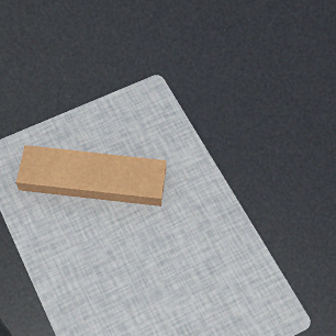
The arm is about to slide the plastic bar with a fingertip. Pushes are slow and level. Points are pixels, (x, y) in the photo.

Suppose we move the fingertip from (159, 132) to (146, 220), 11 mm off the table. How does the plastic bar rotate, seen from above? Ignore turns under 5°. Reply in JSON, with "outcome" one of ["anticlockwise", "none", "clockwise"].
{"outcome": "clockwise"}
